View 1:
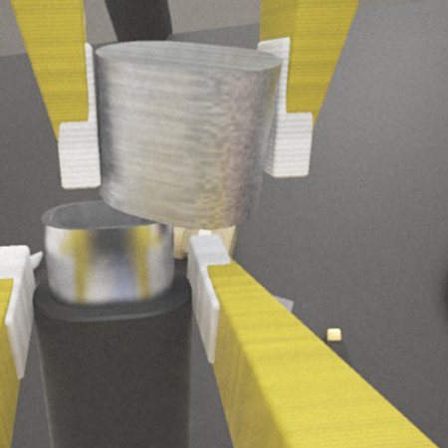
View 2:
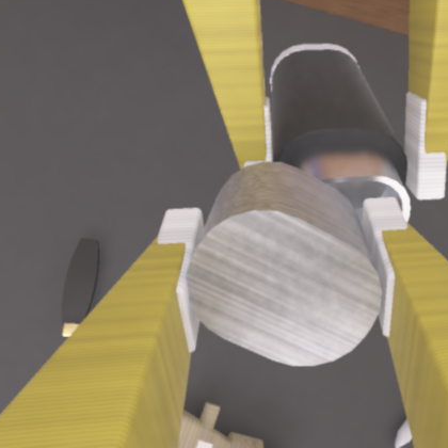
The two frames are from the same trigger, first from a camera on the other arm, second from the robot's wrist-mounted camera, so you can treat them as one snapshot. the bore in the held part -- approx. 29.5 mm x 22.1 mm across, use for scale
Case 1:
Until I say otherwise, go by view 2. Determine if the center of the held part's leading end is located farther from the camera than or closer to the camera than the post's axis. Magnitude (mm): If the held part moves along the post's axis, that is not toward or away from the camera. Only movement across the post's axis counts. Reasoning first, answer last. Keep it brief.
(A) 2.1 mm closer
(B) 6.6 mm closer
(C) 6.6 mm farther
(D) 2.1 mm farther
View 2: leading end at (287, 226), post at (350, 215)
View 1: leading end at (177, 194), post at (108, 212)
Let g be the gap along the axis, d the offset away from view 2's camera, and s the offset to the right in view 2
s ≈ -15.1 mm
In view 2 it looks -1.2 mm out along the axis: 0.58 g + 0.81 d + 0.09 s = -1.2
In view 1 it looks 3.1 mm out along the axis: 0.96 g + 0.29 d - 0.04 s = 3.1
Solving: g = 3.2 mm, d = -2.1 mm
Answer: A
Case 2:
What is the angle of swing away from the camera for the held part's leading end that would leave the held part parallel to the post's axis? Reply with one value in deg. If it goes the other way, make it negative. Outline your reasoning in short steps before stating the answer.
Leading end at (287, 226)
20 mm back along its center line: (286, 269)
If it were straight, that would be at (290, 286)
The difference has a component of 16.2 px closer to the camera
At about 3.99 px/mm, that's 16.2 / 3.99 = 4.1 mm
Its rear end leans asin(4.1 / 20) = 12° that way, so its leading end points farther from the camera
Answer: -12
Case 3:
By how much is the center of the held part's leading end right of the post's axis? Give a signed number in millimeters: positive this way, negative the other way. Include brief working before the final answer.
Leading end at (287, 226), post at (350, 215)
Gap along the axis ≈ 3.4 mm
Pushed straight on, it lands at (286, 218)
Its miss has a component of 63.9 px left
Scale that way ≈ 4.24 px/mm
Offset = 63.9 / 4.24 = 15.1 mm
Answer: -15.1
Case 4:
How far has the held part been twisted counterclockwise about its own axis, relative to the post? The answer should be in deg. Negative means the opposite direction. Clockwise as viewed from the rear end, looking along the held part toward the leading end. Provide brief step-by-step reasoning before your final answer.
Across its leading end, its midline runs from (219, 191) to (349, 258)
Matched to the post, that would run from (211, 229) to (360, 223)
So it's rolled about 32° clockwise
Answer: -32
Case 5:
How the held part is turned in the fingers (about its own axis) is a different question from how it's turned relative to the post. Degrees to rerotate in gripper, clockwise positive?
-32°
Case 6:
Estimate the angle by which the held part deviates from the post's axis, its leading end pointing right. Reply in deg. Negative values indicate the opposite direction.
0
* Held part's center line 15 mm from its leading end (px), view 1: (182, 126)
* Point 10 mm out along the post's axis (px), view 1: (105, 167)
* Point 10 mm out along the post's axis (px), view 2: (357, 240)
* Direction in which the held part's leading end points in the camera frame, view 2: [-0.06, -0.34, 0.94]
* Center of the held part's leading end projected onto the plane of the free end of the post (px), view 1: (177, 209)
